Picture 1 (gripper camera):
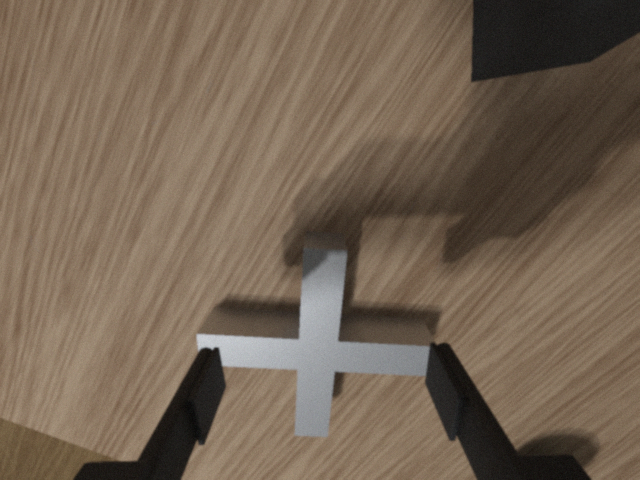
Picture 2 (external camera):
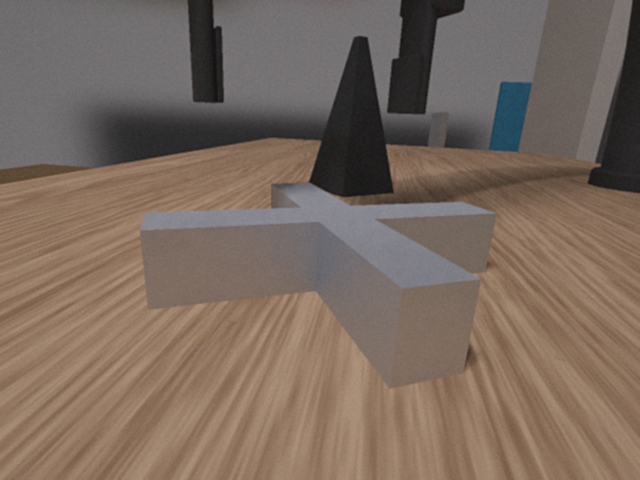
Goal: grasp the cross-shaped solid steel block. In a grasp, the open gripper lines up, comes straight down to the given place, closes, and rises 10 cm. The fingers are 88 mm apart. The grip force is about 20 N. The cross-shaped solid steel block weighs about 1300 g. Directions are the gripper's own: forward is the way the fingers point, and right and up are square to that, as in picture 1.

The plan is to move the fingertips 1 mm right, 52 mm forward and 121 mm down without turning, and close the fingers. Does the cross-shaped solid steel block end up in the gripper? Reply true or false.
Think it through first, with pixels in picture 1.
Open fingertips: (270, 439) and (386, 437)
Their height above the table: 16 mm
Way in: clear.
Between the pads: nothing. They close 8 mm to the side of it.
Answer: false
